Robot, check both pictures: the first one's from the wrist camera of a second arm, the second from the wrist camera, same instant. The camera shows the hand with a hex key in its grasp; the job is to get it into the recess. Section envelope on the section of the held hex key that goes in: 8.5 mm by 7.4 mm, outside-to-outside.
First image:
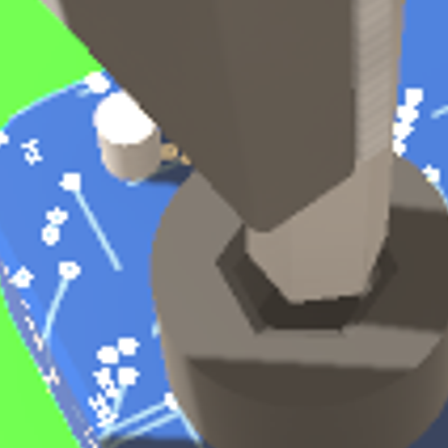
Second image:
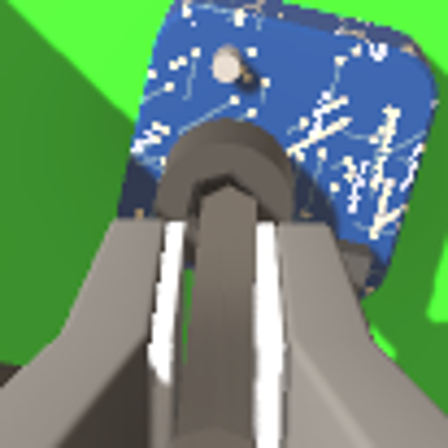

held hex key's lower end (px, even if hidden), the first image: (316,247)
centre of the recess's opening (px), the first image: (306,264)
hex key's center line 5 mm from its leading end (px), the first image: (318,210)
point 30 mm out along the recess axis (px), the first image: (288,7)
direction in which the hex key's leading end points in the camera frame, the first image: [-0.08, 0.40, 0.91]
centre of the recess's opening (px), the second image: (223,208)
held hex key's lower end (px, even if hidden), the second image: (229,212)
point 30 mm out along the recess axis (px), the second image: (210,304)
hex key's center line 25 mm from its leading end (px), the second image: (223,299)
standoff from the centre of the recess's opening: 1 mm
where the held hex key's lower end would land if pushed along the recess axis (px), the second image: (229,209)
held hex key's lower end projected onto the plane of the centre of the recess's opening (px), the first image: (317,257)
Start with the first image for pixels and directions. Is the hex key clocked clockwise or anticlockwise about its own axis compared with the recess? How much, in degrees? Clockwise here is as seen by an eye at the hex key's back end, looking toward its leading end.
11° anticlockwise
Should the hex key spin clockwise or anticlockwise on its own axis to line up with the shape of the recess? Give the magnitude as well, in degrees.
11° clockwise
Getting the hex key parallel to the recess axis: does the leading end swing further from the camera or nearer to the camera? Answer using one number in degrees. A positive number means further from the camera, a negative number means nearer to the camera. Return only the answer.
-1
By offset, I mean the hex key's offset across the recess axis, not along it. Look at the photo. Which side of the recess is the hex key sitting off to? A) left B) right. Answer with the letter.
B
